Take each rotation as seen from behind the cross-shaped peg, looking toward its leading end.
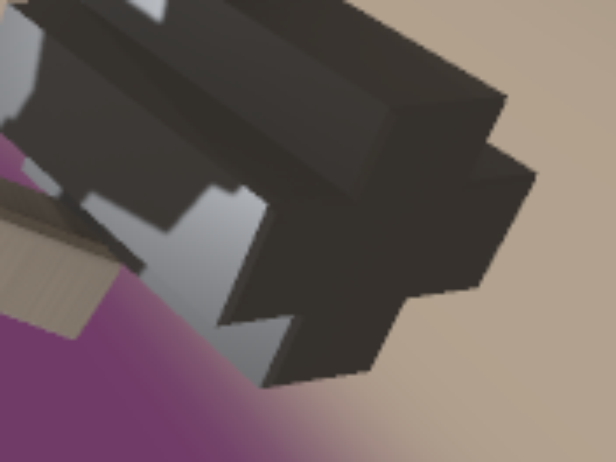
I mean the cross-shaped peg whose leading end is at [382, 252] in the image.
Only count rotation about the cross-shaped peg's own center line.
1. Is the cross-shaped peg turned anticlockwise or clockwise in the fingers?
Clockwise

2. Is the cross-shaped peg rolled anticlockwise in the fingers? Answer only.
No
